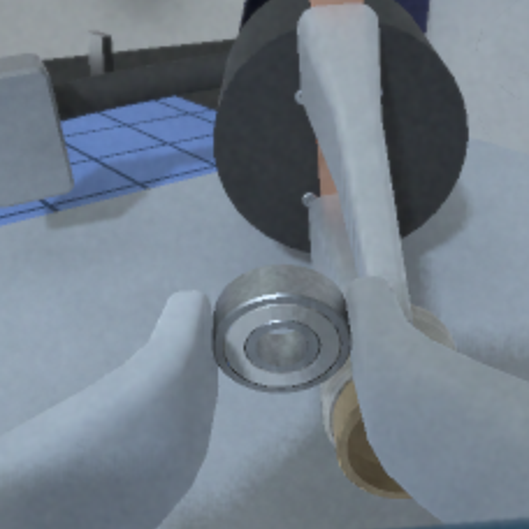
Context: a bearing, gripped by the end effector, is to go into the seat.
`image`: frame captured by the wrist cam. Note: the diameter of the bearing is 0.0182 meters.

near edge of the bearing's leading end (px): [270, 265]
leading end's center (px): [280, 316]
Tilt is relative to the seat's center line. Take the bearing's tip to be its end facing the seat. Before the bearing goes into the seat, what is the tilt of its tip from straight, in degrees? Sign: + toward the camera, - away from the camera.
+12°
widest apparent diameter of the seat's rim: 121 px
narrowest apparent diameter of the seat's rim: 94 px
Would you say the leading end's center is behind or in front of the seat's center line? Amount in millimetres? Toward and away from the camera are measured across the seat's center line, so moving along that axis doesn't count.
in front, 28.8 mm
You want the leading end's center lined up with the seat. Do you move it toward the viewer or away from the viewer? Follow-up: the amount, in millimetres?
away, 28.8 mm
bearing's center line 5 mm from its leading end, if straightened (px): [280, 336]
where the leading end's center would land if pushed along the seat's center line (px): [280, 301]
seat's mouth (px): [406, 447]
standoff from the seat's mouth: 3.8 mm
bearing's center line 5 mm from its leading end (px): [282, 342]
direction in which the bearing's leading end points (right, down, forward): [-0.05, -0.59, 0.81]
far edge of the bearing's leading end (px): [289, 361]
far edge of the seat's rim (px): [411, 492]
